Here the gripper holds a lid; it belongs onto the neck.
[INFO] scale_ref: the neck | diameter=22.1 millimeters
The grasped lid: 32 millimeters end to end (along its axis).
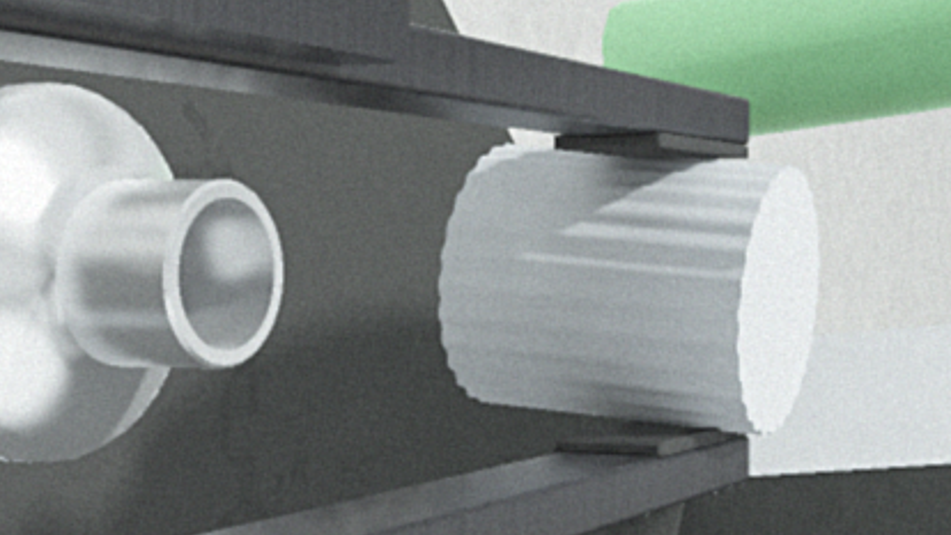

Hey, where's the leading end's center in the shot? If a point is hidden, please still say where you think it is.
(501, 273)

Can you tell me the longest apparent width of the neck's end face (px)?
181

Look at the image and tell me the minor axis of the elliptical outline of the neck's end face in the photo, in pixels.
113

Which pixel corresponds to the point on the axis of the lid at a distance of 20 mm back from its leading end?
(674, 290)

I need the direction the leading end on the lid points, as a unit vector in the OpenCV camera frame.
[-0.96, -0.09, 0.26]

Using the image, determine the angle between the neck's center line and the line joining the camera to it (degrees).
54

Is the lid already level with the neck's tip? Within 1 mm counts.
No

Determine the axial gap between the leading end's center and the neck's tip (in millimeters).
38

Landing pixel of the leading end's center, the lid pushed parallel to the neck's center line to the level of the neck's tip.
(205, 270)

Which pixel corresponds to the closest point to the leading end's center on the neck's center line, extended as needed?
(519, 276)

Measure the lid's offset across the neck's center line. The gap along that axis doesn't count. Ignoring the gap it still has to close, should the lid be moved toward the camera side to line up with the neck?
No

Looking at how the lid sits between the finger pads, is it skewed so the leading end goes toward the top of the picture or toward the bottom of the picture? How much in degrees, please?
5° up

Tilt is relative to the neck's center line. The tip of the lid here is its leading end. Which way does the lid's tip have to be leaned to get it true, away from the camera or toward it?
Away

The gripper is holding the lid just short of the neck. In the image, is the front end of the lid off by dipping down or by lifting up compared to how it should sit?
up

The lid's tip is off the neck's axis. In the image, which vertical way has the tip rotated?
Up

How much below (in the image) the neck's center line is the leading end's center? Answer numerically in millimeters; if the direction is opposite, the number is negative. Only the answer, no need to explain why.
0
